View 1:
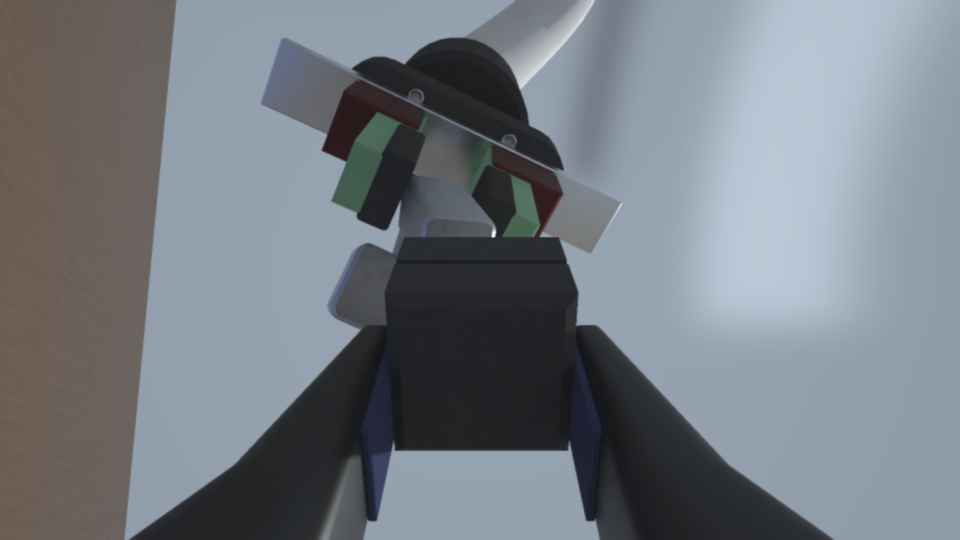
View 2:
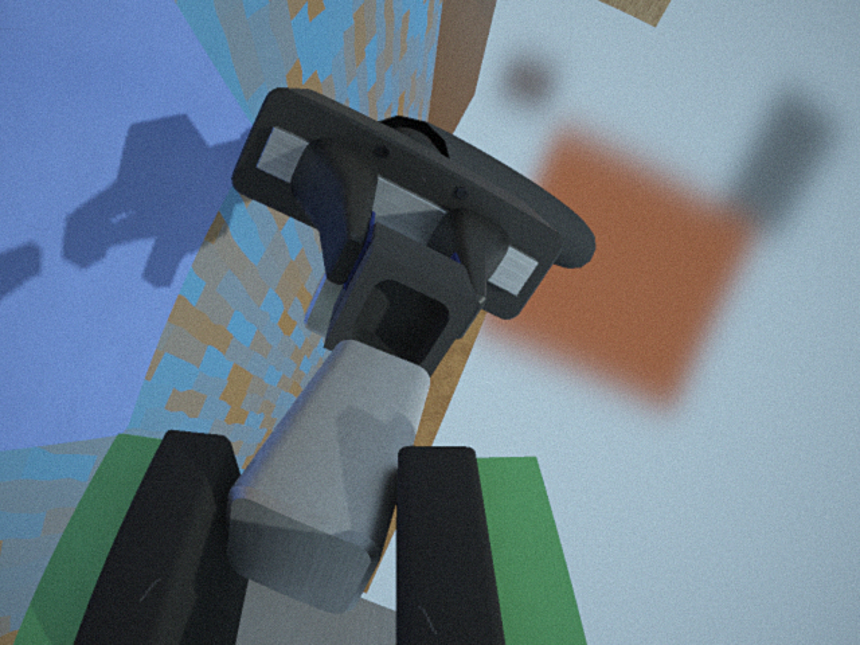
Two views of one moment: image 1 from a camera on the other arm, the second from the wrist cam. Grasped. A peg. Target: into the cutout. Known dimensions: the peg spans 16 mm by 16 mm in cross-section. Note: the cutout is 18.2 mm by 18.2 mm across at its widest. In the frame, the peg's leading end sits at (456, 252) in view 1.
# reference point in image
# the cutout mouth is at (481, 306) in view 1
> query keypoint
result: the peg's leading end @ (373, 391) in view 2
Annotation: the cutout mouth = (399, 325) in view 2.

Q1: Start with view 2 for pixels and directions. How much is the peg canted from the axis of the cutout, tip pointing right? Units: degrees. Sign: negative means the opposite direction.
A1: 12
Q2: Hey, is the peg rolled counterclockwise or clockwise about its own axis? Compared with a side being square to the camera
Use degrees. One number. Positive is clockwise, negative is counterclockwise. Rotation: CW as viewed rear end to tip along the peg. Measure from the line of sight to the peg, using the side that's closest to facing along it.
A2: -5
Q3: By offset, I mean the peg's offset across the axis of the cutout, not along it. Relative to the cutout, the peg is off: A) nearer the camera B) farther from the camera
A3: A
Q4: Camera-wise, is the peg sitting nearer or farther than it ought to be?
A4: nearer
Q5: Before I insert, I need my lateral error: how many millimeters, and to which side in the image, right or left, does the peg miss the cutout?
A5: 4.7 mm, left
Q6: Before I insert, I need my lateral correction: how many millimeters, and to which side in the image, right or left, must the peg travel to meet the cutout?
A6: 4.7 mm, right
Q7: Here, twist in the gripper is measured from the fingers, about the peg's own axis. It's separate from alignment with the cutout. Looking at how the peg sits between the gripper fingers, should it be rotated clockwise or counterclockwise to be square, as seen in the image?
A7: Counterclockwise
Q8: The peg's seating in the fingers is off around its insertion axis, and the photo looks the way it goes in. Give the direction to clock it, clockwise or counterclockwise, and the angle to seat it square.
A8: counterclockwise, 17°
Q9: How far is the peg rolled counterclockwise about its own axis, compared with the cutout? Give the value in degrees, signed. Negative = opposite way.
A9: 9
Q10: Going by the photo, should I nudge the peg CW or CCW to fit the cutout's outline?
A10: Nudge it 9° CW.
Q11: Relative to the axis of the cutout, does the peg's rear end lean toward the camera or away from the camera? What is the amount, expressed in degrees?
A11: Toward, 6 degrees
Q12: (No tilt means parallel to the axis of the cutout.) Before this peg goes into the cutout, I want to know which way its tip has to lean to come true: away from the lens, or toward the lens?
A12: Toward the lens
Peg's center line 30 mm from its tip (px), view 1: (433, 212)
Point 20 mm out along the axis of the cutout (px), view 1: (481, 264)
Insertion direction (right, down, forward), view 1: [0.00, 0.38, -0.93]
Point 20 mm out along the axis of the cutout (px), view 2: (400, 378)
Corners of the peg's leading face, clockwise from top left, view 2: (344, 338), (429, 372), (400, 439), (323, 408)
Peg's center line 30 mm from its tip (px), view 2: (310, 523)
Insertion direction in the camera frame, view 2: [-0.07, -0.47, 0.88]
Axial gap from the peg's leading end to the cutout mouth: 27.5 mm
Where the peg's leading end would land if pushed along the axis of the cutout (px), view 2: (377, 315)
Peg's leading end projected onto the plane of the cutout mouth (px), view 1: (450, 307)
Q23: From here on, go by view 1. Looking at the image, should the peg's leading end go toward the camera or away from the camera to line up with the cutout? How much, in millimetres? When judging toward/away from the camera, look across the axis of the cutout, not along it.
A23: Toward, 0.5 mm
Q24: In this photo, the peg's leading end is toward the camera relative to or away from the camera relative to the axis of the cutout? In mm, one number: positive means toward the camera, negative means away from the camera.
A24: -0.5
